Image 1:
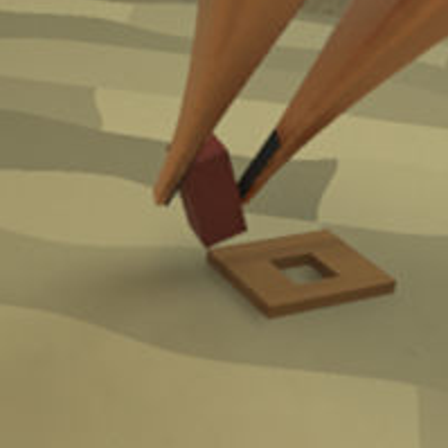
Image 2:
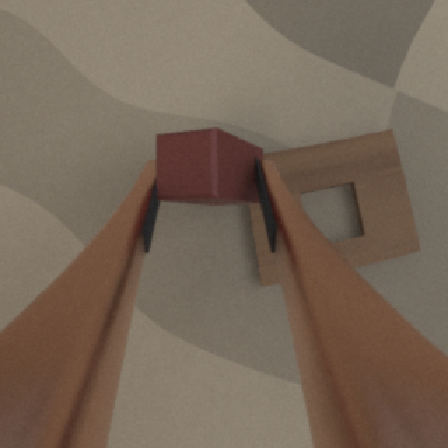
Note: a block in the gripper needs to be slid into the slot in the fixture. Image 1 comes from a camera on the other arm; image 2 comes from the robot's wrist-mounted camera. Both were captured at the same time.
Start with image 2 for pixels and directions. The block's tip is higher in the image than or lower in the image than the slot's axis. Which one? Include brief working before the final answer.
Leading end at (239, 178), slot at (332, 214)
Gap along the axis ≈ 11.1 mm
Pushed straight in, it lands at (240, 184)
Its miss has a component of 34.2 px up in the image
Scale that way ≈ 3.33 px/mm
Offset = 34.2 / 3.33 = 10.3 mm
Answer: Higher
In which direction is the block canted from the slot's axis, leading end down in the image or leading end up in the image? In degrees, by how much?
4° up
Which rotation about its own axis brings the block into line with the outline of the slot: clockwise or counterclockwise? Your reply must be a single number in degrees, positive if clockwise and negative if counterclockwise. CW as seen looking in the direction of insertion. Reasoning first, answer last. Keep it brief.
Across its leading end, its midline runs from (238, 154) to (240, 201)
Matched to the slot, that would run from (235, 155) to (243, 201)
So it's rolled about 8° clockwise
Answer: -8
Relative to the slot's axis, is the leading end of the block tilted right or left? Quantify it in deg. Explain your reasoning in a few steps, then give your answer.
Leading end at (239, 178)
30 mm back along its center line: (187, 165)
If it were straight, that would be at (238, 154)
The difference has a component of 50.9 px left
At about 4.74 px/mm, that's 50.9 / 4.74 = 10.7 mm
Its back end leans asin(10.7 / 30) = 21° that way, so its leading end points right
Answer: 21° right
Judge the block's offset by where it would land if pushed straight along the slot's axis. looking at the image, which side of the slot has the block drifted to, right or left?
left
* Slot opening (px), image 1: (303, 268)
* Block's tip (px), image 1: (218, 230)
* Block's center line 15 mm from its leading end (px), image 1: (208, 192)
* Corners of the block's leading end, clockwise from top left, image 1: (192, 227), (229, 212), (244, 232), (207, 248)
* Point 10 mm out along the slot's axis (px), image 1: (308, 240)
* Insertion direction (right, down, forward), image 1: [-0.08, 0.85, 0.52]
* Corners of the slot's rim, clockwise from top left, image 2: (300, 192), (353, 181), (365, 235), (310, 247)
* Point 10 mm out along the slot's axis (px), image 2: (339, 210)
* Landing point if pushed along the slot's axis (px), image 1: (214, 260)
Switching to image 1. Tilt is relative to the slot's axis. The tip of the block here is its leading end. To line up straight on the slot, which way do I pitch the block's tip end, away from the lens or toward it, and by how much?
Toward the lens, 13°
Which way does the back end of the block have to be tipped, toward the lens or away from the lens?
Away from the lens
